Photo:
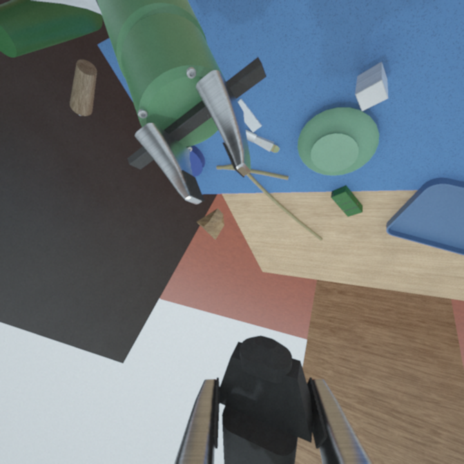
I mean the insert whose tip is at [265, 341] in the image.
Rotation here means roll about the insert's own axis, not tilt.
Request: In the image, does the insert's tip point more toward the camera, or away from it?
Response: toward

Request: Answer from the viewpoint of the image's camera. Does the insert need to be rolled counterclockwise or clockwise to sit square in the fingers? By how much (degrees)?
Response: 23° counterclockwise
